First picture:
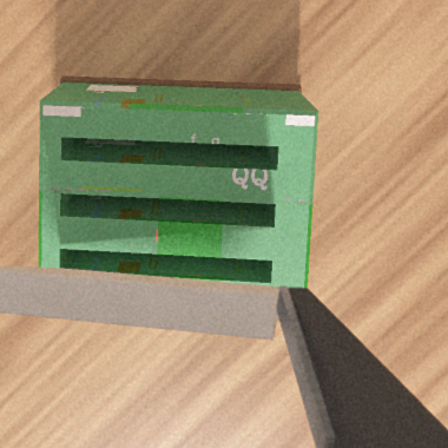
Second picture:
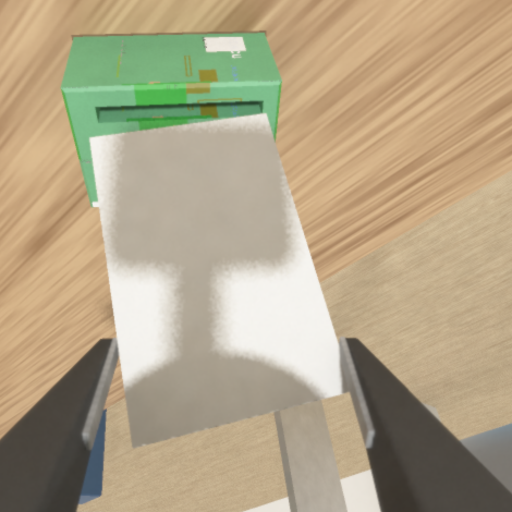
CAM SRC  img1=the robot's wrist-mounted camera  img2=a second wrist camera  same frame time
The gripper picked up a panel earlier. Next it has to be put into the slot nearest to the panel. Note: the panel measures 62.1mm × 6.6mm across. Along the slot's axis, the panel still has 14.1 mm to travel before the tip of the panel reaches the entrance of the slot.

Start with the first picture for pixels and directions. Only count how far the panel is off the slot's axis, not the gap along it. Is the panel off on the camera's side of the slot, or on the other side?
the other side
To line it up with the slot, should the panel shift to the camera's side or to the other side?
the camera's side
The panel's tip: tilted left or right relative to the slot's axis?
Right
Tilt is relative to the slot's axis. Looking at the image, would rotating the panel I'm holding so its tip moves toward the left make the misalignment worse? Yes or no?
No
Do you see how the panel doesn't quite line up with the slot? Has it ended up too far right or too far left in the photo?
It's ended up too far right.
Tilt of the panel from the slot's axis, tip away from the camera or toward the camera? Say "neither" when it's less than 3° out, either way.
Away
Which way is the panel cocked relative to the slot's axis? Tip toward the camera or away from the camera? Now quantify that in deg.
Away, 21°
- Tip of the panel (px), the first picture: [165, 289]
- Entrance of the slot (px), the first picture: [164, 265]
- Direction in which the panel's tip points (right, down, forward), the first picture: [0.21, 0.23, 0.95]
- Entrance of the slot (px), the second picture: [181, 111]
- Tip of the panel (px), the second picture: [180, 130]
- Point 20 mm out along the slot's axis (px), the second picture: [183, 143]
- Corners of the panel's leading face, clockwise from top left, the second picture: [89, 137], [265, 112], [263, 123], [92, 147]
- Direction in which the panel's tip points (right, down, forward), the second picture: [-0.23, -0.90, 0.38]
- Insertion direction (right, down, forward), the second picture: [-0.13, -0.70, 0.70]
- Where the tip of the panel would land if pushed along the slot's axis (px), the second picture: [179, 108]
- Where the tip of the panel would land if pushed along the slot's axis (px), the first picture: [166, 270]
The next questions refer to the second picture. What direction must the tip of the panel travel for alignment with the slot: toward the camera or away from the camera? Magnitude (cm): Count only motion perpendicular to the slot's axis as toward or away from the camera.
Away, 0.14 cm
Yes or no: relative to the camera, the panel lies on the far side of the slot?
No
